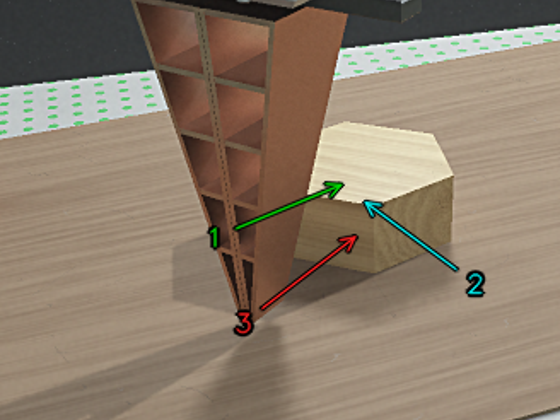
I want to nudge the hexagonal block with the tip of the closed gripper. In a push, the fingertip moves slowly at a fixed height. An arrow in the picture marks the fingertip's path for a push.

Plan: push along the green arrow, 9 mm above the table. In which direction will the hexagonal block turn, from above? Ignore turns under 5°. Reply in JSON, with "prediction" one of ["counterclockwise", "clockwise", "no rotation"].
{"prediction": "clockwise"}
